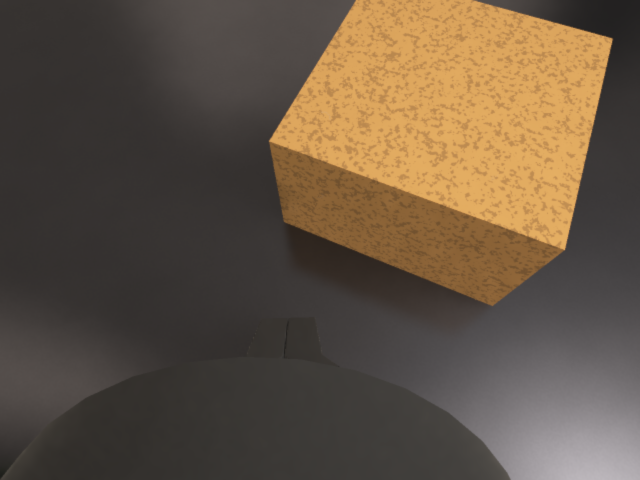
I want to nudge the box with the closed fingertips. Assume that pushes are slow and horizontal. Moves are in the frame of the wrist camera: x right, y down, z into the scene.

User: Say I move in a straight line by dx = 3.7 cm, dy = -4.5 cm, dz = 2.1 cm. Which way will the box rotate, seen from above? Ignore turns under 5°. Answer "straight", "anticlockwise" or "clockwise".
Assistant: straight

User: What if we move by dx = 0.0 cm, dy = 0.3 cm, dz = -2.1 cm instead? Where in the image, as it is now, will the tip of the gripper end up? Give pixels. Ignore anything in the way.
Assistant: (283, 366)

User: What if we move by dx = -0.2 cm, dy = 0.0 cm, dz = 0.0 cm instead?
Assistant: (282, 336)

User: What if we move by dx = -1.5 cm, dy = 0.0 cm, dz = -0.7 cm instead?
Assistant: (239, 339)
